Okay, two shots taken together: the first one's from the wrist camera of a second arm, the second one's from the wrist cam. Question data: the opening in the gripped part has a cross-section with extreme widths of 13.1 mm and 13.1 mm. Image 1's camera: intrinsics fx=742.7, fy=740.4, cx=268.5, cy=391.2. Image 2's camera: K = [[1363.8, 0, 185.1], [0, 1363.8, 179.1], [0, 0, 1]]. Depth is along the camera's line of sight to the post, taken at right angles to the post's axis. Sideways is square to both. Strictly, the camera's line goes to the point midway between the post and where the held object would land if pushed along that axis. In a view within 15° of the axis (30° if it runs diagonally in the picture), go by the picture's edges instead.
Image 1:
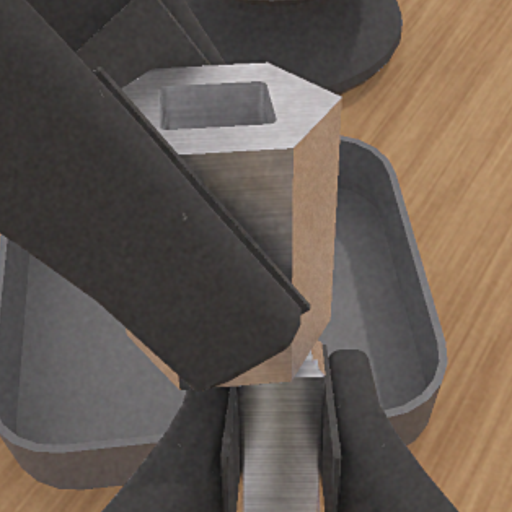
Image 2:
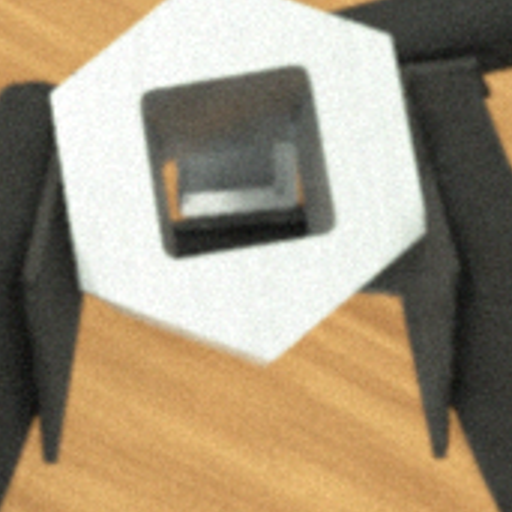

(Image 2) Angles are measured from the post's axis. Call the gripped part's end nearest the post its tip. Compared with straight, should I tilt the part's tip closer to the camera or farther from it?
Closer to the camera.
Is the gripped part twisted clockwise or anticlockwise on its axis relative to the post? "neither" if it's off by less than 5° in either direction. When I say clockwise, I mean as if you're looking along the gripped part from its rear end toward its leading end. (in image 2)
anticlockwise
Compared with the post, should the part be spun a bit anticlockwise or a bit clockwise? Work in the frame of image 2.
clockwise
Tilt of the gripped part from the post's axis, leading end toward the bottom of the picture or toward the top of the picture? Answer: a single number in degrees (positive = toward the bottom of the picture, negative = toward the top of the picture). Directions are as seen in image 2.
7.4
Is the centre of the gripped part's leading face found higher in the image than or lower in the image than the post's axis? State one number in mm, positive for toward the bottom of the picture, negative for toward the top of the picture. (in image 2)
5.6
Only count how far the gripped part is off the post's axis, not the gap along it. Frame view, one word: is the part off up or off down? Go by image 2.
down
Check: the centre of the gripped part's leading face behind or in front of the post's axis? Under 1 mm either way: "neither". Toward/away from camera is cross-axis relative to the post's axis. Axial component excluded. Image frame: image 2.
in front
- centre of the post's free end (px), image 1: (281, 346)
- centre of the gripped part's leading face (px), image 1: (229, 328)
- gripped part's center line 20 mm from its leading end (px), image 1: (221, 205)
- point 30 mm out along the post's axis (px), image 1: (282, 138)
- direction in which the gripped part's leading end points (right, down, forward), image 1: [0.01, 0.74, 0.68]
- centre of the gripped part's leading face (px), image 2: (238, 216)
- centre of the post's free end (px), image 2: (229, 147)
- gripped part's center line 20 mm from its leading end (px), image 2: (237, 186)
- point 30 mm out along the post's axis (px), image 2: (133, 87)
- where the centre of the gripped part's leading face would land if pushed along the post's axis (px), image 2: (247, 220)
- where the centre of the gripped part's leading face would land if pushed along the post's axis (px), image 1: (230, 350)
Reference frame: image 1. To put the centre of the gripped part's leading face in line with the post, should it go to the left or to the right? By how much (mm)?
7.6 mm right
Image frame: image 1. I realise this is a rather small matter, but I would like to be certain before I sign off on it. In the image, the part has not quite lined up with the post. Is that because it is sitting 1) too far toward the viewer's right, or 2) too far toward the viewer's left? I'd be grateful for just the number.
2
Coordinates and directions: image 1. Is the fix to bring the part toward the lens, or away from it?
Away from the lens, 1.2 mm.
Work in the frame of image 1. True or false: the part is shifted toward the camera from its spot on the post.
True
